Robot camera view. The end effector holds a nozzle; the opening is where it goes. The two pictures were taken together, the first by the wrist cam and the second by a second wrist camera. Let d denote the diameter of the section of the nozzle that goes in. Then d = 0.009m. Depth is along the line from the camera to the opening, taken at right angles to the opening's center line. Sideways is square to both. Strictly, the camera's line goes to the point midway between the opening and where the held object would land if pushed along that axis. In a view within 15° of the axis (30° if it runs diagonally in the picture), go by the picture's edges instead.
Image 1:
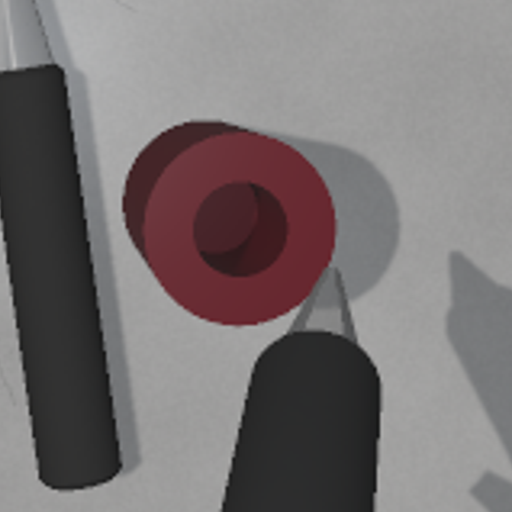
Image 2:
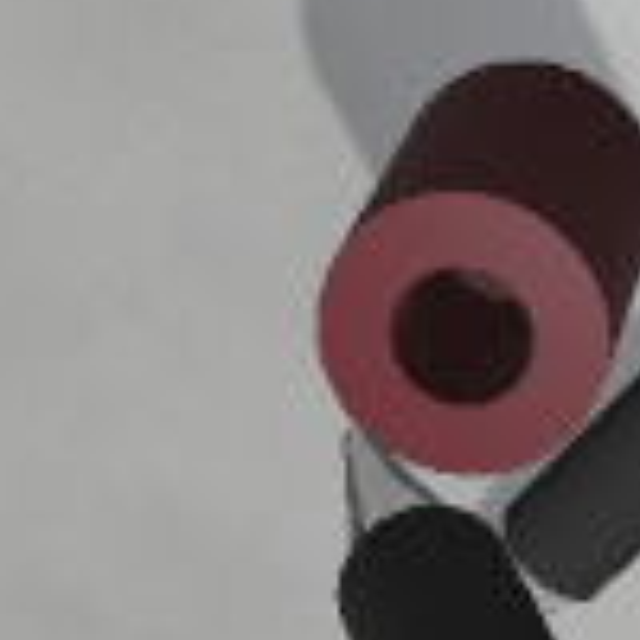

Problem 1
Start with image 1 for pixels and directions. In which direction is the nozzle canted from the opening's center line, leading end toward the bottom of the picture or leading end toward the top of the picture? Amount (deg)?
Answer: 16 deg up
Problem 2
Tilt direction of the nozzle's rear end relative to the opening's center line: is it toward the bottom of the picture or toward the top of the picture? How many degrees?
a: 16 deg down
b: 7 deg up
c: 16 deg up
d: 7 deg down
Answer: a
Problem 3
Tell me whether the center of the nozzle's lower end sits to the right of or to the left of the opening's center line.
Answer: right
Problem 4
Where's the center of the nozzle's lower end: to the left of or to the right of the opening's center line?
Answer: right
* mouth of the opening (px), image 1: (240, 229)
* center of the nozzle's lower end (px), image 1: (331, 274)
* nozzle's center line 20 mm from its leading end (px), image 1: (318, 367)
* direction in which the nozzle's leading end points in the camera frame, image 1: [0.16, -0.32, 0.94]
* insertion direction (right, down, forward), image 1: [-0.10, -0.04, 0.99]
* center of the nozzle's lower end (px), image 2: (355, 437)
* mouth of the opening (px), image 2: (461, 337)
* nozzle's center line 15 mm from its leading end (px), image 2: (397, 527)
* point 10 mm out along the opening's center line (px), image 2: (439, 387)
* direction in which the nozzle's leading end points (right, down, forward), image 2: [-0.21, -0.54, 0.82]
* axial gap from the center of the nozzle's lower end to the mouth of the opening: 30.4 mm
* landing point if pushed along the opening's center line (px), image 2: (433, 281)
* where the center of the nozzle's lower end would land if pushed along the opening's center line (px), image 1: (279, 239)
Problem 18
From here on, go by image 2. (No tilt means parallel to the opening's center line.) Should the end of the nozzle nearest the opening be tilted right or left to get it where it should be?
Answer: right
